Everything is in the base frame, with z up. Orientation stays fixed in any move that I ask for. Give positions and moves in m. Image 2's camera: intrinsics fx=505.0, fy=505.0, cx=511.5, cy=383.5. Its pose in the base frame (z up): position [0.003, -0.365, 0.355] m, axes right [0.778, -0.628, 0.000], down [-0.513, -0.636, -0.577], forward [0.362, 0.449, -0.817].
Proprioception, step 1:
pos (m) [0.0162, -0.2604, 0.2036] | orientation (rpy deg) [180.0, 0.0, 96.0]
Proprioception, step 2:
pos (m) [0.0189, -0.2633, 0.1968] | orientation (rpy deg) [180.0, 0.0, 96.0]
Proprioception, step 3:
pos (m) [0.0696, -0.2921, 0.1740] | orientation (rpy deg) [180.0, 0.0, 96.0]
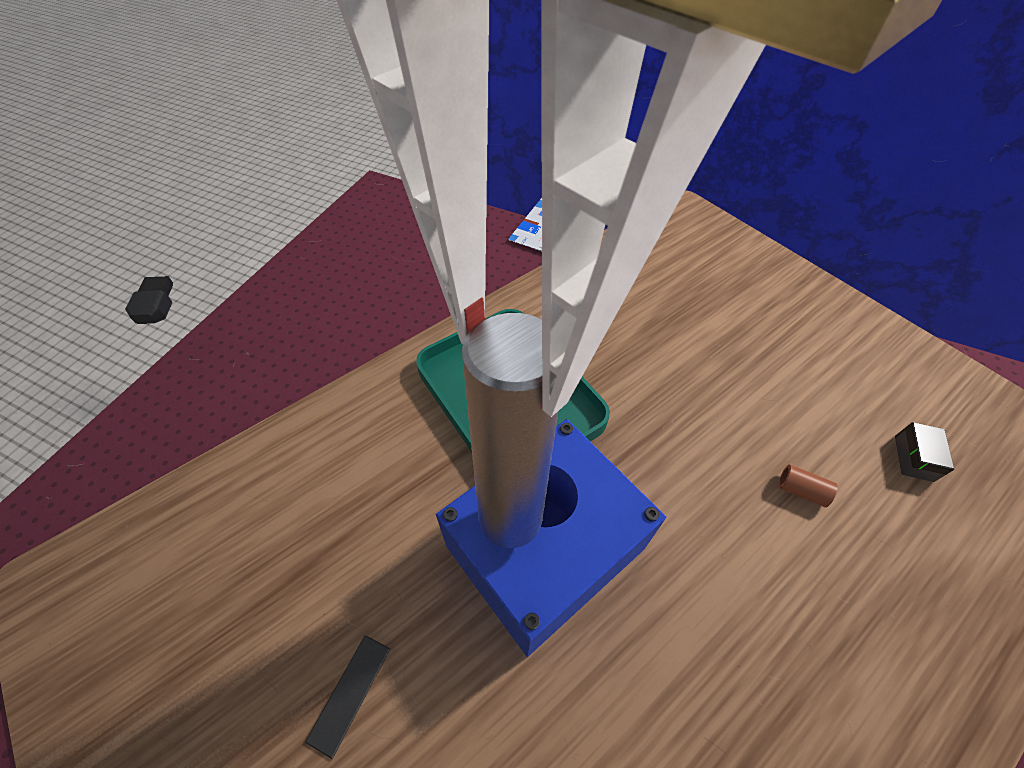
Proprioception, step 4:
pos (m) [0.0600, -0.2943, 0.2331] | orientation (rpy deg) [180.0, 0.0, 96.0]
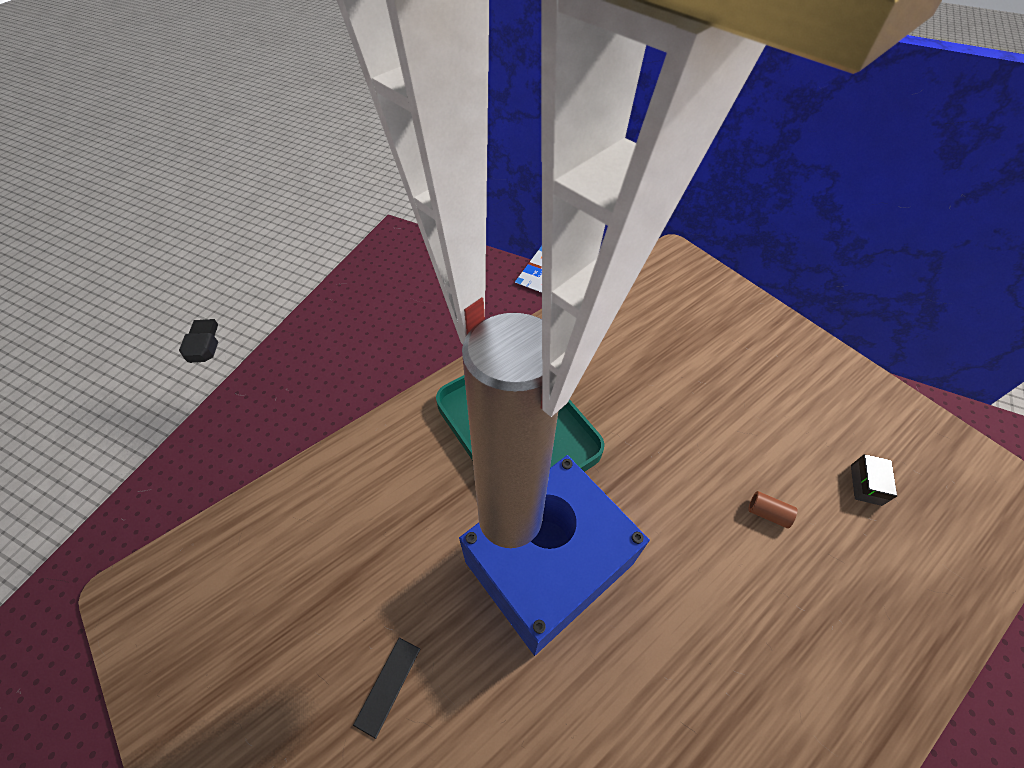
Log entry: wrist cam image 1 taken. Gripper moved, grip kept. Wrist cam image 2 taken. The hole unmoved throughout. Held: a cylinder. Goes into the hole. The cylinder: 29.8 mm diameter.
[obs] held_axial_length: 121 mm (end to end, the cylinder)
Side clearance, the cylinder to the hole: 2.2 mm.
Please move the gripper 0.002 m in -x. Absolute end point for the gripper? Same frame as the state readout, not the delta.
[0.0580, -0.2943, 0.2331]

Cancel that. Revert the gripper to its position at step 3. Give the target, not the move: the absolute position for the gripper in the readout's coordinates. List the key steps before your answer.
Now at [0.0600, -0.2943, 0.2331]
Move by [0.0096, 0.0022, -0.0591]
x: 0.0600 + 0.0096 = 0.0696
y: -0.2943 + 0.0022 = -0.2921
z: 0.2331 - 0.0591 = 0.1740
Answer: [0.0696, -0.2921, 0.1740]
